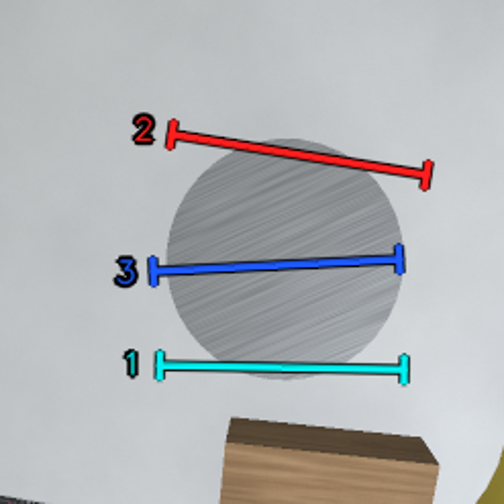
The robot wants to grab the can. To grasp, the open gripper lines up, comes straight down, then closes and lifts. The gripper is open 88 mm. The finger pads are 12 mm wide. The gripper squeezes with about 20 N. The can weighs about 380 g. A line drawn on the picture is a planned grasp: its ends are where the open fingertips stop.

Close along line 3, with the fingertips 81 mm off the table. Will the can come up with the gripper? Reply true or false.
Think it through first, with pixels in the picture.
Open fingertips: (153, 271) and (399, 259)
Way in: clear.
The fingers overlap it by 29 mm from their tips.
Width at the pads: 74 mm
Once gripped, the pads press on it head-on.
Weight: about 380 g
Center of mass: (282, 255), 2 mm horizontally from the middle of where it's gripped
The pads can hold that.
Answer: true
